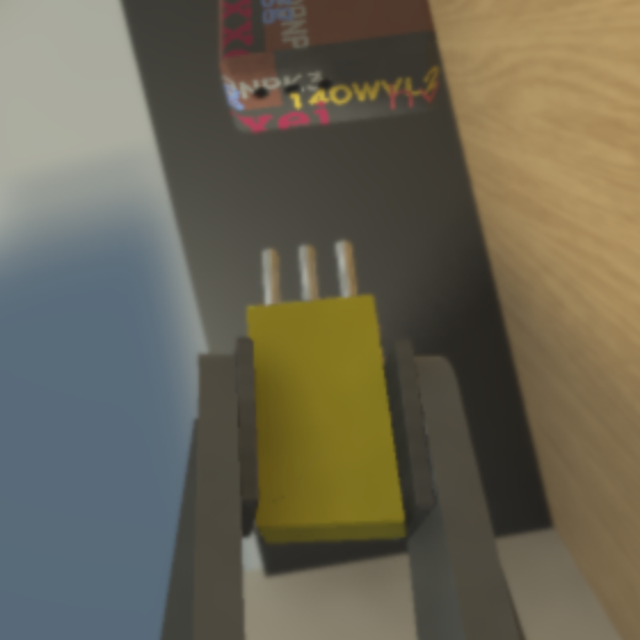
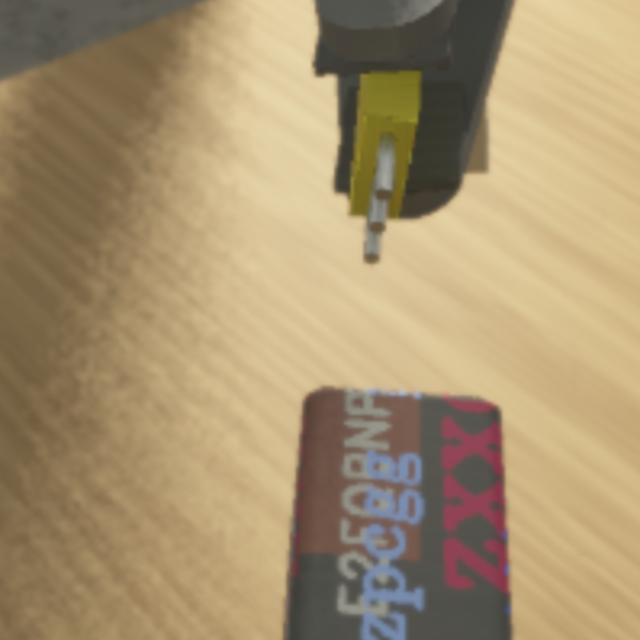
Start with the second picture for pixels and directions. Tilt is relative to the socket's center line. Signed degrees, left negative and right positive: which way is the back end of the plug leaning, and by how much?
+2°
